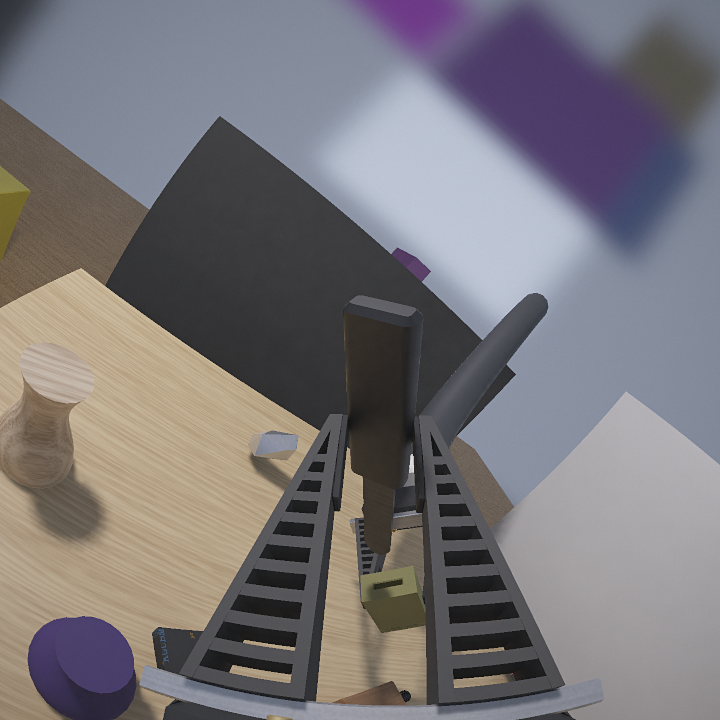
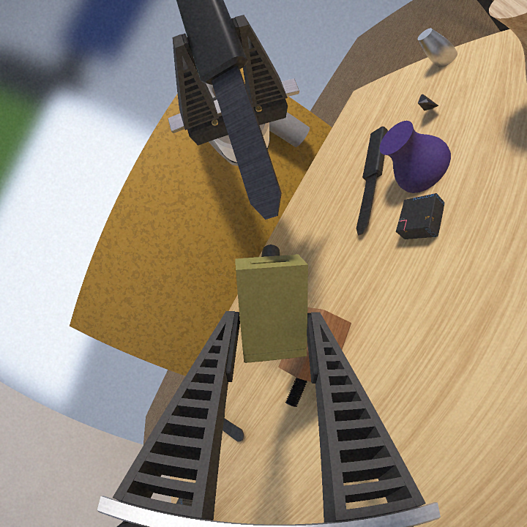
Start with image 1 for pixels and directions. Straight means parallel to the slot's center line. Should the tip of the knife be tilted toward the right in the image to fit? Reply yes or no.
yes
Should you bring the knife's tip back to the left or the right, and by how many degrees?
The right, 11°
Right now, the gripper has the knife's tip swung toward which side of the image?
Left
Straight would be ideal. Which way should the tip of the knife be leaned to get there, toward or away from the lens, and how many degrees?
Toward the lens, 13°
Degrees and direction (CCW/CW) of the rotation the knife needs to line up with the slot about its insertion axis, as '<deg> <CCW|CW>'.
32 CCW
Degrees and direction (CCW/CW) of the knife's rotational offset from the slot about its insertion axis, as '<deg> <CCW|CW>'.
32 CW
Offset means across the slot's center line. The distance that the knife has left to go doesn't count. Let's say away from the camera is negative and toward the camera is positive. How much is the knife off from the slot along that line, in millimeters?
-7.8 mm
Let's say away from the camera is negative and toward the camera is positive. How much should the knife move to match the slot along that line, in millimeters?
+7.8 mm
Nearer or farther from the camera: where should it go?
nearer
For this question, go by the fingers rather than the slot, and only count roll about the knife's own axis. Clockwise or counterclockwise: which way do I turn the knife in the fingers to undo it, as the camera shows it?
counterclockwise
